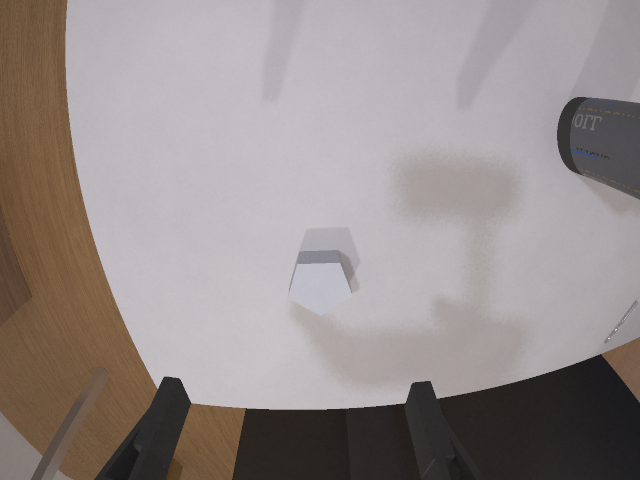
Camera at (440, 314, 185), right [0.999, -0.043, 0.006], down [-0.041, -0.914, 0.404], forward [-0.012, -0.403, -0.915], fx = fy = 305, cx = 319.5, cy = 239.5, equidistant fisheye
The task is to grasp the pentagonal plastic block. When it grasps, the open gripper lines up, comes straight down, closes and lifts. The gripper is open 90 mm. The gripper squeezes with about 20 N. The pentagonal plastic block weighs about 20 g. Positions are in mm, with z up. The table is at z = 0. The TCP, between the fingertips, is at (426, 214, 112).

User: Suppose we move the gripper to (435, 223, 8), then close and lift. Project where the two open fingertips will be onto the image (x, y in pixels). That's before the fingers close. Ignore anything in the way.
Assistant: (248, 257) and (383, 256)

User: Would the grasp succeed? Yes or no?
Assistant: Yes

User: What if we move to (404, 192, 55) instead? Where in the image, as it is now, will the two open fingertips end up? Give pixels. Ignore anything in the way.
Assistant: (194, 338) and (342, 343)

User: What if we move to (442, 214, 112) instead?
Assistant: (221, 394) and (443, 390)

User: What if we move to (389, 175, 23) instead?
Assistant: (194, 326) and (317, 330)

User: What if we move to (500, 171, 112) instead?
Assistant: (361, 444) and (518, 417)

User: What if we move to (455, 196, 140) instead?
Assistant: (251, 477) and (479, 459)

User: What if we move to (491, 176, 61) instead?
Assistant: (337, 366) and (476, 355)
